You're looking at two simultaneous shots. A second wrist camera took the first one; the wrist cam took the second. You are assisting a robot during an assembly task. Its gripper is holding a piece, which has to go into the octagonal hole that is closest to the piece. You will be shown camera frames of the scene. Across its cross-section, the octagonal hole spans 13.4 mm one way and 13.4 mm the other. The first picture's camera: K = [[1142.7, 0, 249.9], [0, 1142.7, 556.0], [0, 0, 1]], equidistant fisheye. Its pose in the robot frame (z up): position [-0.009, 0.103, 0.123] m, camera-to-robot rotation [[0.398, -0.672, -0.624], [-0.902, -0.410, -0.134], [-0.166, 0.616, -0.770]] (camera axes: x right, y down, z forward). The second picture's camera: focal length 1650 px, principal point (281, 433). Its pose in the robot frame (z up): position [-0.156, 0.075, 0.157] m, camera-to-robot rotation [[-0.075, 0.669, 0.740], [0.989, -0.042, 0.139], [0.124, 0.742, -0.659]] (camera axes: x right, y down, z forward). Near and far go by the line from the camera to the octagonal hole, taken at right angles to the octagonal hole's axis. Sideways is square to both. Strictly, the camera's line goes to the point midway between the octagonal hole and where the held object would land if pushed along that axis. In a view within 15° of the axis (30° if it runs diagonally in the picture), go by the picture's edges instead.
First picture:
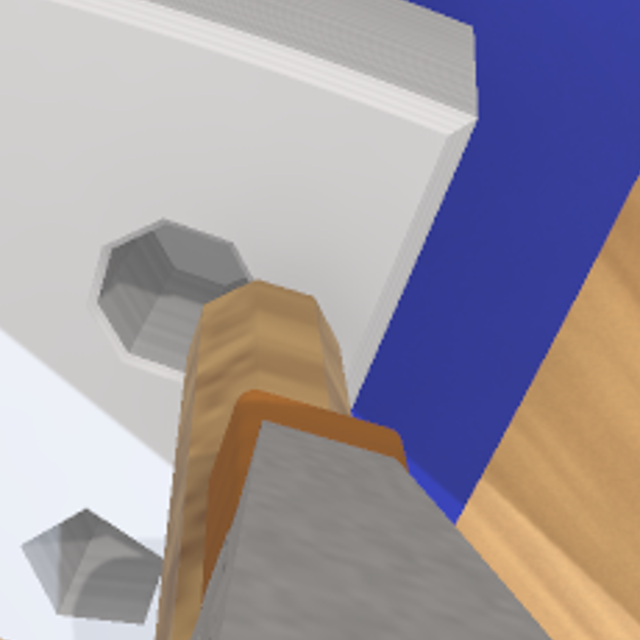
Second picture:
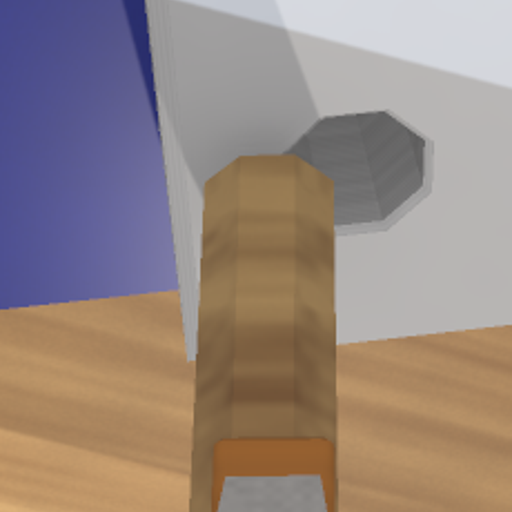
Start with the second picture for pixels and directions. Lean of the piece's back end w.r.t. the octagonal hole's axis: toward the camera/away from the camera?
Away

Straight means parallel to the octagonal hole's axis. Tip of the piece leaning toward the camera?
Yes

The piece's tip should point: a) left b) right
a

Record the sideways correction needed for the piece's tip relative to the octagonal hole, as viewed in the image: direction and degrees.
Left, 9°
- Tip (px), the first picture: (263, 350)
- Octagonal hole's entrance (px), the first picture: (174, 304)
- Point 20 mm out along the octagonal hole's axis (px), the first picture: (113, 426)
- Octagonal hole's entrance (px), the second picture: (355, 175)
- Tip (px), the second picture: (269, 199)
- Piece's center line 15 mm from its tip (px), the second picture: (267, 326)
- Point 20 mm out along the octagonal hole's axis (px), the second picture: (391, 323)
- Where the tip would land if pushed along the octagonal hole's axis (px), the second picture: (267, 184)
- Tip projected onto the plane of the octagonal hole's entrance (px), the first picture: (267, 338)
